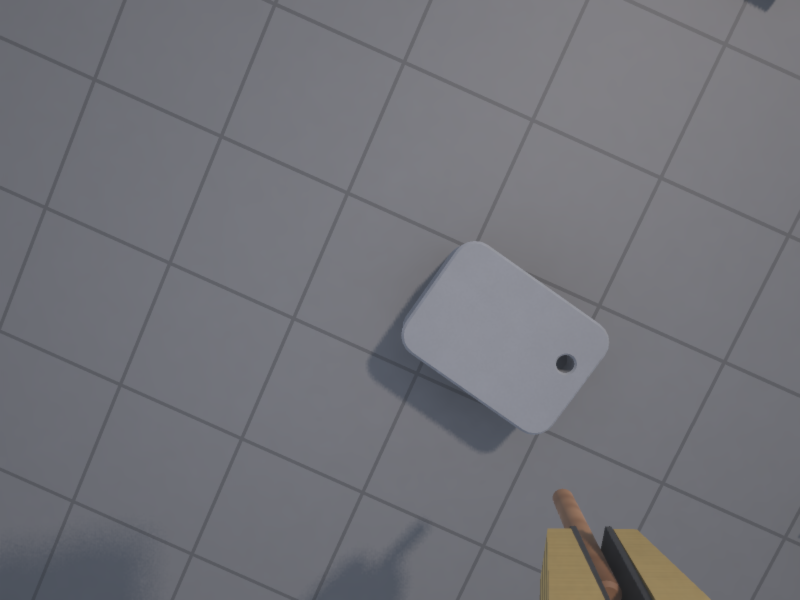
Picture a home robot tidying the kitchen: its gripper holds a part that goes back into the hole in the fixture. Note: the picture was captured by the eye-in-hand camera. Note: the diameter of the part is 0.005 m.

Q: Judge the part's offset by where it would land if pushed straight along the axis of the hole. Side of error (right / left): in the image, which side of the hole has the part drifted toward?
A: Left
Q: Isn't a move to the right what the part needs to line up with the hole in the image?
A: Yes
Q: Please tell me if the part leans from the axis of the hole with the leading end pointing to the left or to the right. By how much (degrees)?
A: Right, 5 degrees
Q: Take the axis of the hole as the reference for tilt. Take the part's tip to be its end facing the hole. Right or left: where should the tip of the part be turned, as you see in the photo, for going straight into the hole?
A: left
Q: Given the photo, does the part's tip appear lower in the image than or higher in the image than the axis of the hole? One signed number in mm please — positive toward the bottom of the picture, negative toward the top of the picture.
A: +27
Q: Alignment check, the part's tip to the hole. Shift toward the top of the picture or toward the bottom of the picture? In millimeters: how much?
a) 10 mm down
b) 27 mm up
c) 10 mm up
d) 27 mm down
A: b
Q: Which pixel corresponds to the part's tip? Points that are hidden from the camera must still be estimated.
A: [562, 497]
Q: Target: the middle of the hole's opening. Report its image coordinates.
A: [565, 364]
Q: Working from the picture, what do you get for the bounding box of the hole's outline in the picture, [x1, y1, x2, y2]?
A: [556, 355, 575, 373]
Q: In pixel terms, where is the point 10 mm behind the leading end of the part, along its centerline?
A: [573, 520]
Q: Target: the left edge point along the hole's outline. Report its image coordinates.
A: [556, 364]
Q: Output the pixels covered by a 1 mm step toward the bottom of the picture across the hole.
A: 3.2
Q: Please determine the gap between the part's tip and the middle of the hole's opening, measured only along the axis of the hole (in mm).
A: 31 mm
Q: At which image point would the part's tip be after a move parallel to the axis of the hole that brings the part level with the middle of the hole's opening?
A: [528, 447]
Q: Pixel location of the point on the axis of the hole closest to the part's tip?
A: [610, 391]
